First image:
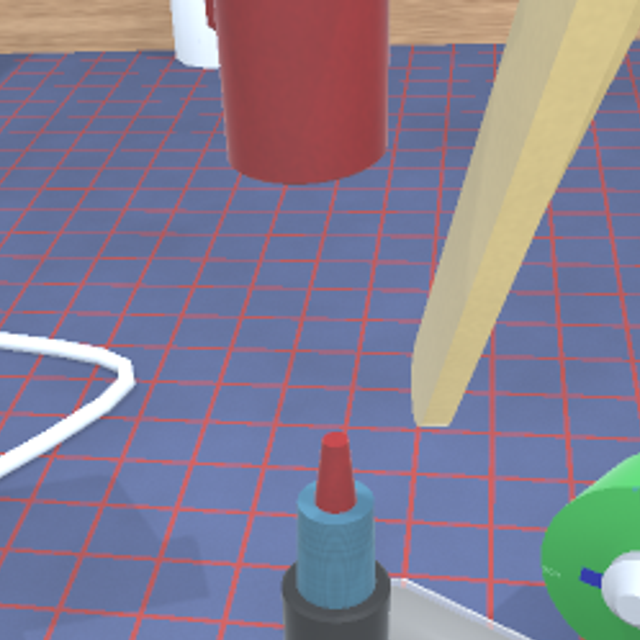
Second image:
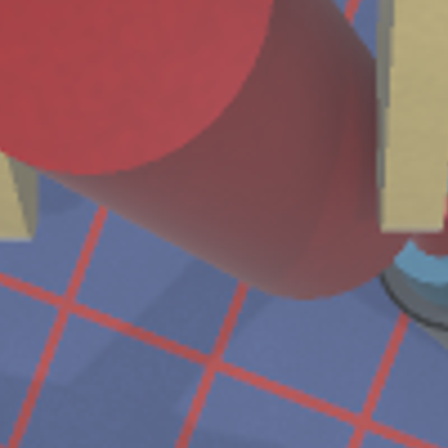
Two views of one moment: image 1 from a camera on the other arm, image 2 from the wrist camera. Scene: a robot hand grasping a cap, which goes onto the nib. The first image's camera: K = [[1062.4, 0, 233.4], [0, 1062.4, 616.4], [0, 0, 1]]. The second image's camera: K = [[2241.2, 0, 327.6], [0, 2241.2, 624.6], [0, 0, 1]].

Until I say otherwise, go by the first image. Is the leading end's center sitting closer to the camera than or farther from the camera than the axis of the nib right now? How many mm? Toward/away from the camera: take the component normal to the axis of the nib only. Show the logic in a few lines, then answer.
Leading end at (307, 152), nib at (335, 439)
Gap along the axis ≈ 37.6 mm
Pushed straight on, it lands at (313, 459)
Its miss has a component of 19.7 px closer to the camera
Scale that way ≈ 4.66 px/mm
Offset = 19.7 / 4.66 = 4.2 mm
Final answer: Closer, 4.2 mm
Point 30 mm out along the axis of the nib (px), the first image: (334, 208)
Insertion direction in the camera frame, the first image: [0.07, 0.71, 0.70]
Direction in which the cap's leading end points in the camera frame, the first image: [0.09, 0.71, 0.70]
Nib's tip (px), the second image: (428, 207)
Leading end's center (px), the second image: (308, 177)
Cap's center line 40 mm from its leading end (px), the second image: (157, 45)
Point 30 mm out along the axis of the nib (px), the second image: (380, 143)
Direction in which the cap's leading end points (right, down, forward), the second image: [0.17, -0.04, 0.98]
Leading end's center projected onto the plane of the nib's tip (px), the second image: (382, 250)
